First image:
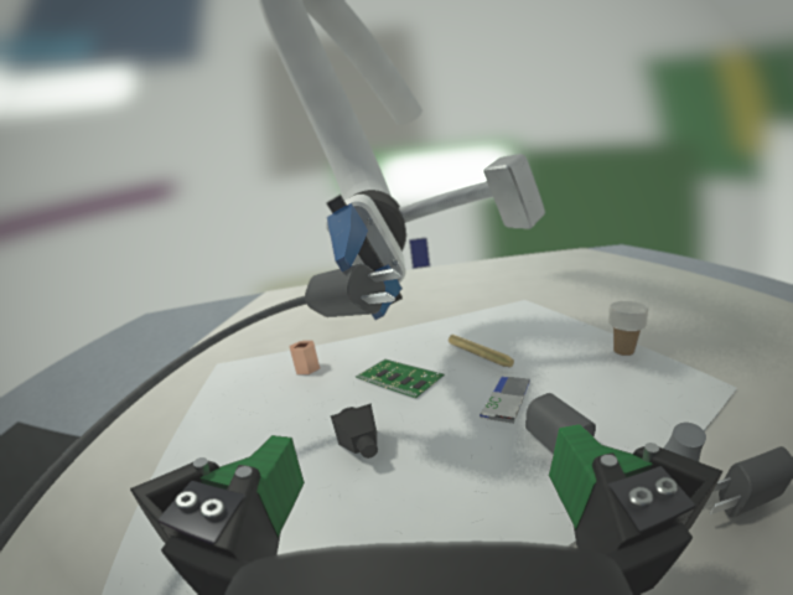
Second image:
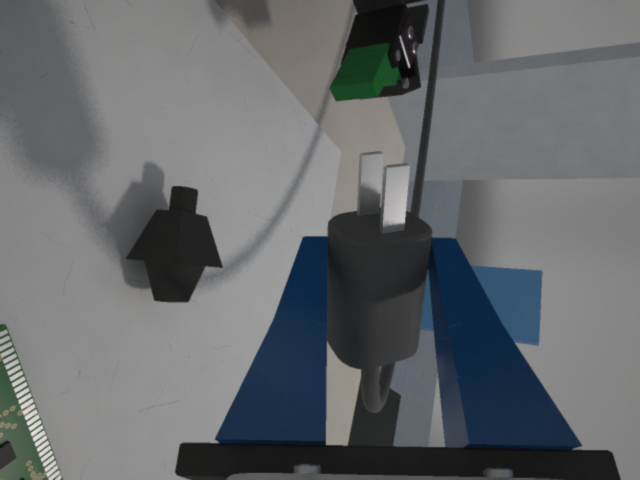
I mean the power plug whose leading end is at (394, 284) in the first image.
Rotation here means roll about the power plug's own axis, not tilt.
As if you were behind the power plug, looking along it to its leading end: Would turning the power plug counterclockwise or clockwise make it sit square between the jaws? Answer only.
counterclockwise
